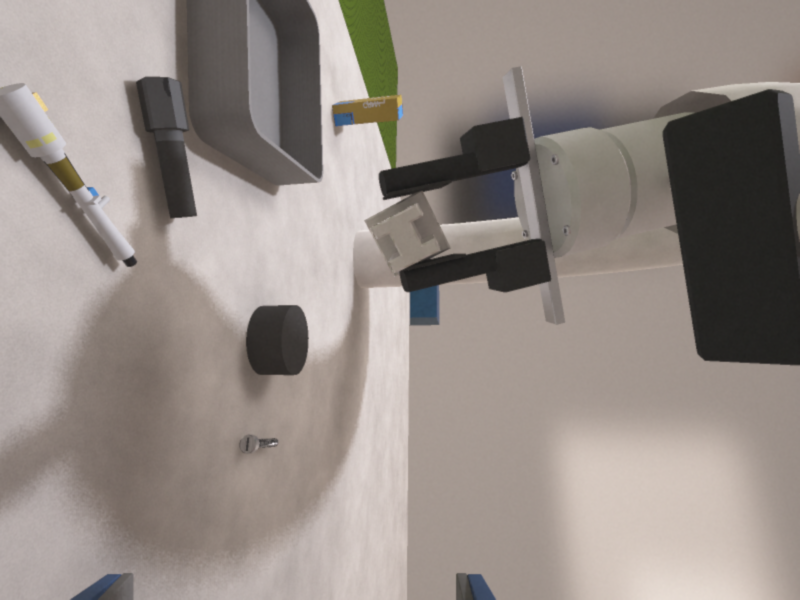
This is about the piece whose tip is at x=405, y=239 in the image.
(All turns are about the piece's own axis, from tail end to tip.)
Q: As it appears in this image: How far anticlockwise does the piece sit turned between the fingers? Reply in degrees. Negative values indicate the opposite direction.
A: 14.9
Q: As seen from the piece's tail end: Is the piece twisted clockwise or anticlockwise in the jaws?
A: clockwise
